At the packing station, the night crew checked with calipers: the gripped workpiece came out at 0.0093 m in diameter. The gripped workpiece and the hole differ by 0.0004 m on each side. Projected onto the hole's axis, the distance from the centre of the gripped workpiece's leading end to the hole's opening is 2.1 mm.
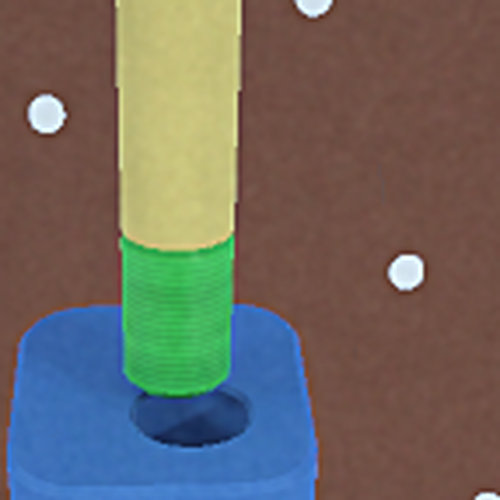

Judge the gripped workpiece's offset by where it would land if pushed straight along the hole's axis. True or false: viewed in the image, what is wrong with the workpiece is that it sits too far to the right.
False

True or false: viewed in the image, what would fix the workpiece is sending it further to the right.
True

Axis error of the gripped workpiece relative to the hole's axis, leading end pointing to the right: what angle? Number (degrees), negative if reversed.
-1

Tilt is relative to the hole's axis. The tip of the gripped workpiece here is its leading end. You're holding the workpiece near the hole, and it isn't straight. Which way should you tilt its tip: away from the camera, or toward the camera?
away

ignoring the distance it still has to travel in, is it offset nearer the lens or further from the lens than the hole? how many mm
further from the lens, 2.3 mm

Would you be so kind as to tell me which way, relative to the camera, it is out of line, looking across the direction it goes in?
Away from the camera

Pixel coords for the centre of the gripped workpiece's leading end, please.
x=177, y=378

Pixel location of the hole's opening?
x=191, y=412

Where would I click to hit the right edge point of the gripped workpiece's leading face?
x=218, y=378

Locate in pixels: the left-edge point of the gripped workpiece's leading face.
x=135, y=378

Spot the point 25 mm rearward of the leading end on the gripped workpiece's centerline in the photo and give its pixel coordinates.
x=178, y=88

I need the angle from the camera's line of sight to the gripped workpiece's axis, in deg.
61°

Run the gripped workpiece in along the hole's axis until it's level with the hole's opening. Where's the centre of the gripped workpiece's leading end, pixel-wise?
x=177, y=398

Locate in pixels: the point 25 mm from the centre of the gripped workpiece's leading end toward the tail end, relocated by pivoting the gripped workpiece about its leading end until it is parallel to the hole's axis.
x=173, y=92
